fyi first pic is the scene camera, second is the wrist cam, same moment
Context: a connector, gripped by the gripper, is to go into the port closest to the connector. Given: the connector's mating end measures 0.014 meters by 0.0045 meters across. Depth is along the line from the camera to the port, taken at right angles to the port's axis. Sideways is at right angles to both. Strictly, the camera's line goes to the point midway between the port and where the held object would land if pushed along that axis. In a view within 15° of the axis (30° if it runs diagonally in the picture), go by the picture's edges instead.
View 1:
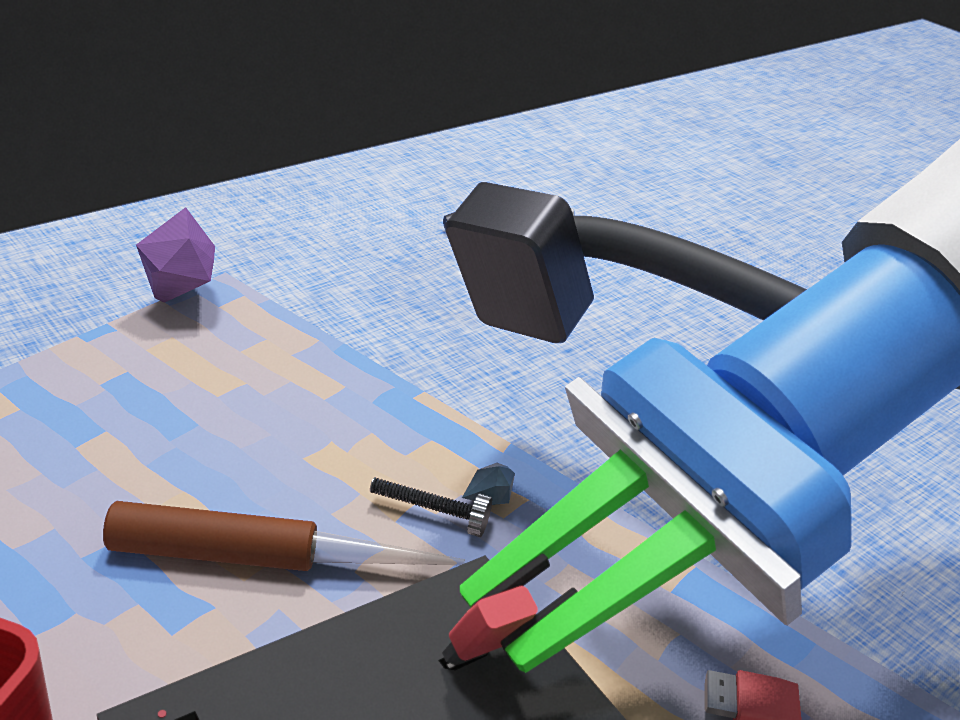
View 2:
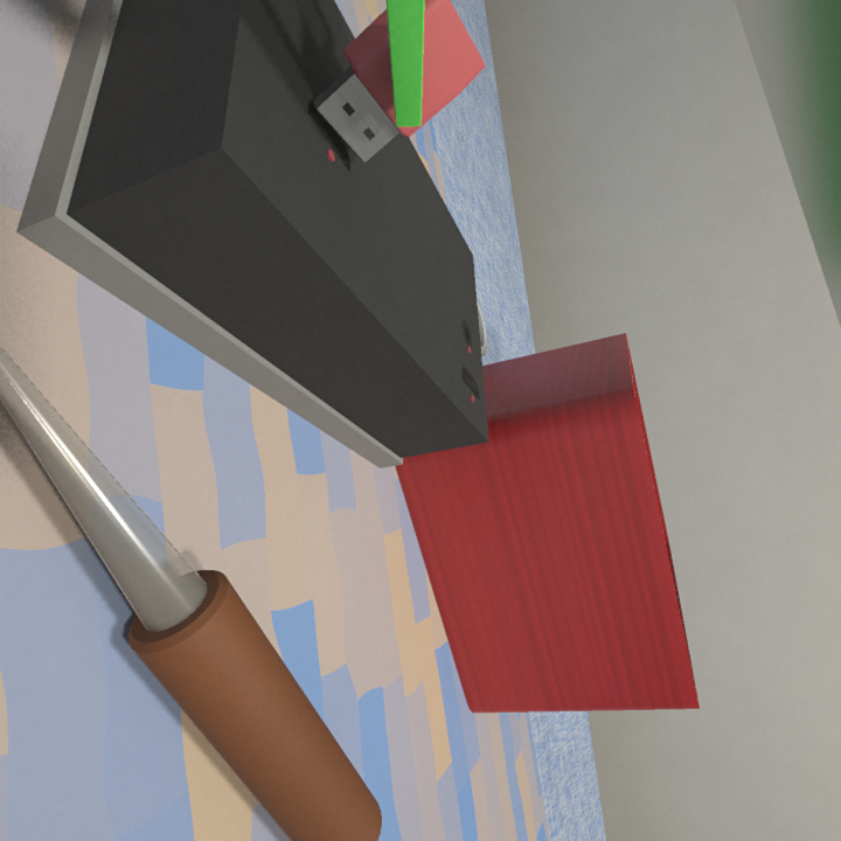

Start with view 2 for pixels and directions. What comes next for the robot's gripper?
Tilt the connector's rear end 18° toward the bottom of the picture and 12° toward the viewer, pivoting on its tip. Then guide it straight in.
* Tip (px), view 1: (466, 652)
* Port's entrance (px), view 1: (466, 656)
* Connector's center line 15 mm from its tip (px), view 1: (488, 628)
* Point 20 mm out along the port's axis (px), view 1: (473, 605)
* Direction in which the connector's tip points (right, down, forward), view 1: [-0.40, 0.61, 0.69]
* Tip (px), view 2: (337, 131)
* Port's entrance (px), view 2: (330, 134)
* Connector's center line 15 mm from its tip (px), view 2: (402, 73)
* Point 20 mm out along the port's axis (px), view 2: (431, 93)
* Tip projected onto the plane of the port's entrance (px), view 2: (330, 134)
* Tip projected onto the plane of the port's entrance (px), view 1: (466, 656)
